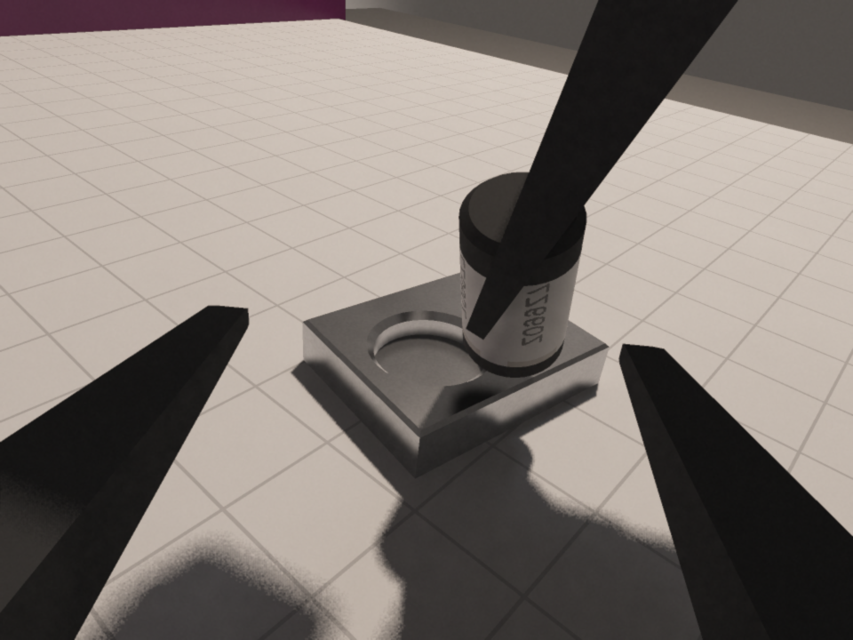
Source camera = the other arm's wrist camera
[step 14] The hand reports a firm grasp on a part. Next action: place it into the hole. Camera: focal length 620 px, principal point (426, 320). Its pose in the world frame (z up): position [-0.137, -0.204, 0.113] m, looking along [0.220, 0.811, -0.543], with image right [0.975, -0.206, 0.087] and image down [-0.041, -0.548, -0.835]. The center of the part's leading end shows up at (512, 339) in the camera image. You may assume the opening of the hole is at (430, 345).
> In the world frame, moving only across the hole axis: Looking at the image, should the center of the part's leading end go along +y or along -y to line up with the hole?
+y
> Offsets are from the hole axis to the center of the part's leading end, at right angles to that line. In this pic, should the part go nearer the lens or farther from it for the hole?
Farther
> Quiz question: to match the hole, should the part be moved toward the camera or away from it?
Away from it
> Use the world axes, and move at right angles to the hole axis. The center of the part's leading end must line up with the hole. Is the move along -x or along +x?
-x
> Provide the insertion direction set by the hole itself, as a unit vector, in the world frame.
[0.00, 0.00, -1.00]
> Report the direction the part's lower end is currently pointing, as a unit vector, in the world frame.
[0.21, 0.30, -0.93]
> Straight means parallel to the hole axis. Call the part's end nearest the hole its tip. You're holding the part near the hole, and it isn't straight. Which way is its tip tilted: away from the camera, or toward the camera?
away
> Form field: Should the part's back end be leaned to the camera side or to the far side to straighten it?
The back end should be leaned 21° to the far side.
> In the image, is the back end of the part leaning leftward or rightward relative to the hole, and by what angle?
Leftward, 6°
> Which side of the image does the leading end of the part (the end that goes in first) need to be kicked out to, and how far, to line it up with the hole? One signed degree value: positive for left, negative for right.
6°
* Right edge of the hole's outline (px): (487, 354)
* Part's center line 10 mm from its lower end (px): (514, 315)
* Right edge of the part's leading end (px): (555, 343)
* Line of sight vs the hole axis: 55°
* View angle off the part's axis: 35°
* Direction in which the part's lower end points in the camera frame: [0.07, 0.60, 0.80]
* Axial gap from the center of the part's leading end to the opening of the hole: 10.3 mm
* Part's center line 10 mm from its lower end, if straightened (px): (519, 306)
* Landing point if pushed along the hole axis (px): (506, 371)
